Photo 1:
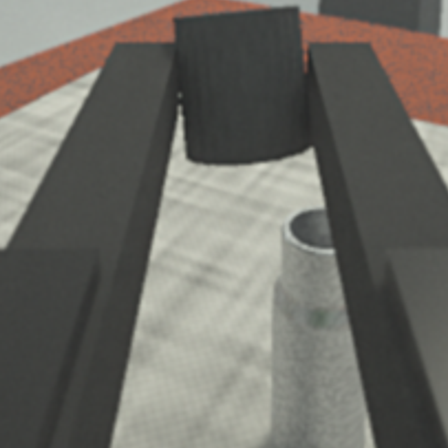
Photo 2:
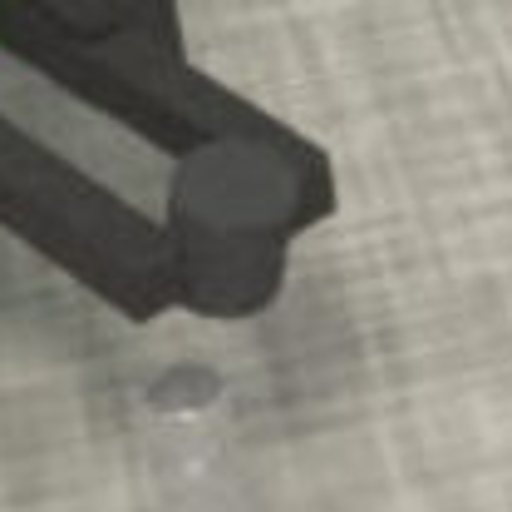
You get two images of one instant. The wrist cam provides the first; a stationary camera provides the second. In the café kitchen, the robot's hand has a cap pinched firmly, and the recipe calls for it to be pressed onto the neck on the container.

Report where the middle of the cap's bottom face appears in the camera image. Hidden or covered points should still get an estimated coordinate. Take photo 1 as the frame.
[249, 150]
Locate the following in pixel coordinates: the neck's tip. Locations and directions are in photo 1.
[323, 228]
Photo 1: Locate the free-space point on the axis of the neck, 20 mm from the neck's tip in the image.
[326, 121]
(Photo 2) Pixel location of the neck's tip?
[183, 388]
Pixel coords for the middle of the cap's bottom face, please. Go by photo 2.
[221, 275]
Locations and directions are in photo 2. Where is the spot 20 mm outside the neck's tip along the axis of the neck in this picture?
[164, 299]
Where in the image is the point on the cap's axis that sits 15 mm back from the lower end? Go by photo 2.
[230, 215]
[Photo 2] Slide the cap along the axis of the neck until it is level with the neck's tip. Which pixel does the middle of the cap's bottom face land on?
[234, 345]
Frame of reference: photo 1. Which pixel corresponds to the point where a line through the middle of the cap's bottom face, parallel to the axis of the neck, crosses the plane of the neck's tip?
[249, 236]
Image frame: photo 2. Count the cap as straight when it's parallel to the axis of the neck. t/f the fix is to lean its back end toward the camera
false
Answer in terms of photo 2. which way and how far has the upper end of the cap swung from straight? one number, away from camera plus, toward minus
-11°
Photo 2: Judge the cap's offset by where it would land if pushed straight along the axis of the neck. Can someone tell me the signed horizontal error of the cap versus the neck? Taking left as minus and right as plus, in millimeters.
+10.0 mm
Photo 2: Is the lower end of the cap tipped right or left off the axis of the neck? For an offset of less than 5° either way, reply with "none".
left
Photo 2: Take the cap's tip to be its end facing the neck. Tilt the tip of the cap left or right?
Right
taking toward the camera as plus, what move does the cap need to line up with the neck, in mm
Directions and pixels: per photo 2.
+8.5 mm
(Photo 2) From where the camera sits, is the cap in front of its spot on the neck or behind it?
behind
